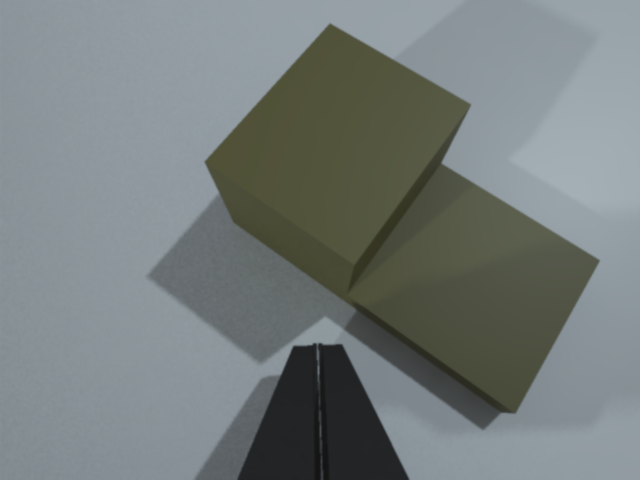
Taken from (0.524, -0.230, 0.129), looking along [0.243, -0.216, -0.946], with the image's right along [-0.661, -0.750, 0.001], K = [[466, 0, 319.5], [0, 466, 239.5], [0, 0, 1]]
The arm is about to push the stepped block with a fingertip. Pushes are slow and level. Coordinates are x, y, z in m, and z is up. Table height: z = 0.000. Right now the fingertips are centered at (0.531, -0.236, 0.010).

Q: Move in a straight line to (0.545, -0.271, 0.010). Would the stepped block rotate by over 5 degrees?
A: Yes.

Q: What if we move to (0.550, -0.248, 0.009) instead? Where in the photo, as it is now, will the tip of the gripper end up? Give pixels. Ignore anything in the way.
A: (305, 274)

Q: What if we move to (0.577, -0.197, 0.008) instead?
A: (88, 328)
